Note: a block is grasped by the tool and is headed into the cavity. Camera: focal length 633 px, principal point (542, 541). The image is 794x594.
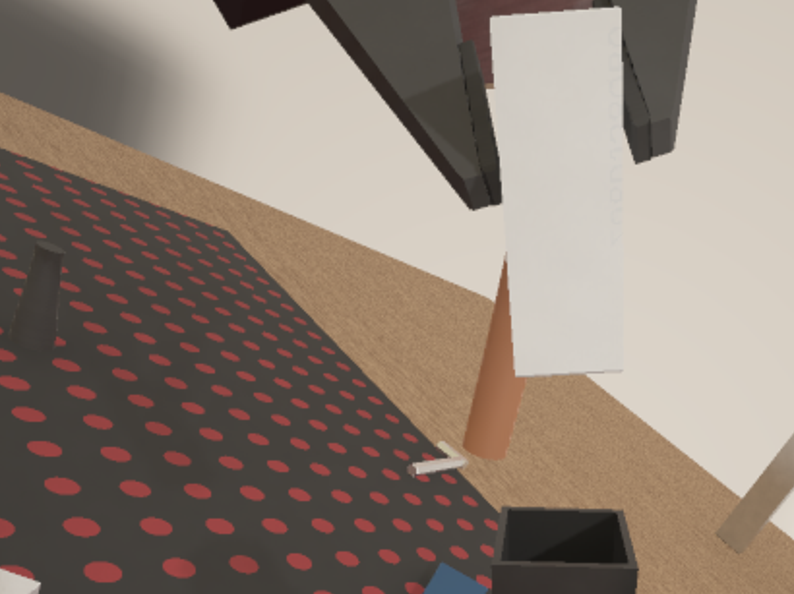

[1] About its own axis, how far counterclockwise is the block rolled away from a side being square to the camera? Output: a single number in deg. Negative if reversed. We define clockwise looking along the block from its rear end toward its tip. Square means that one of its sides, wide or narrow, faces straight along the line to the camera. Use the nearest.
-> 1.0
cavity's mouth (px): (563, 534)
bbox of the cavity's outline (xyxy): [500, 509, 629, 564]
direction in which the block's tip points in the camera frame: [0.06, 0.92, 0.40]
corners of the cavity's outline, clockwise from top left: (508, 509), (616, 512), (629, 564), (500, 560)

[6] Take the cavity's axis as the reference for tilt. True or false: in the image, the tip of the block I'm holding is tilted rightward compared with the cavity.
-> True

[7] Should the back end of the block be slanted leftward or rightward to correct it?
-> It should be slanted rightward.
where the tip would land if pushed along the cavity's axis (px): (561, 521)
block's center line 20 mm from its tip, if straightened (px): (575, 212)
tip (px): (568, 367)
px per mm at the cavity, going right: 6.4

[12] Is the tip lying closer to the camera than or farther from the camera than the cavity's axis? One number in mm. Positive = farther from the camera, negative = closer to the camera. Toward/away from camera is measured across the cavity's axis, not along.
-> 4.7

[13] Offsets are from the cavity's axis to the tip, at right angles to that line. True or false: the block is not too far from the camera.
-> False

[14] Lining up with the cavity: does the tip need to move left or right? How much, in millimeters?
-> 0.5 mm right
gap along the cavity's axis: 24.8 mm

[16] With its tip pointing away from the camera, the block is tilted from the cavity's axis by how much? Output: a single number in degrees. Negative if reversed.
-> -3.0
